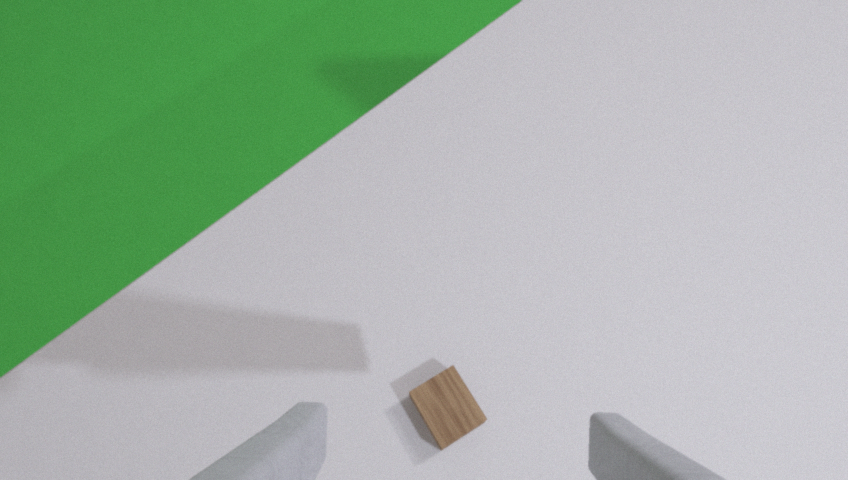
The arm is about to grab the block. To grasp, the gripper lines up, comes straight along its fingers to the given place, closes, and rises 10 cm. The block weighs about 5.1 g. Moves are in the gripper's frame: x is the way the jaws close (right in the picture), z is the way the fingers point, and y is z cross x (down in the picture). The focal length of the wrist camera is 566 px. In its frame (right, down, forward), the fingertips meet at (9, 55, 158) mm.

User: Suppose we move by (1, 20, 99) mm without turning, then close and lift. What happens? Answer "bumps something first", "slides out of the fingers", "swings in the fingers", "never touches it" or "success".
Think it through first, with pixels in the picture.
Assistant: Open fingertips: (367, 403) and (527, 409)
Their height above the table: 8 mm
Way in: clear.
The fingers overlap it by 9 mm from their tips.
Width at the pads: 34 mm
Once gripped, the pads press on it head-on.
Weight: about 5.1 g
Center of mass: (447, 407)
The pads can hold that.
Answer: success

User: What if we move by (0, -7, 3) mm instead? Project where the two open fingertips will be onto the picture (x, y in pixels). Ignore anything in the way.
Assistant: (329, 405) and (586, 414)

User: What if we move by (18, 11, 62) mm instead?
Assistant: (400, 409) and (588, 416)

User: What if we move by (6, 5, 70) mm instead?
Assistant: (371, 386) and (552, 393)

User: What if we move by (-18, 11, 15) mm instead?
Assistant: (273, 450) and (513, 459)
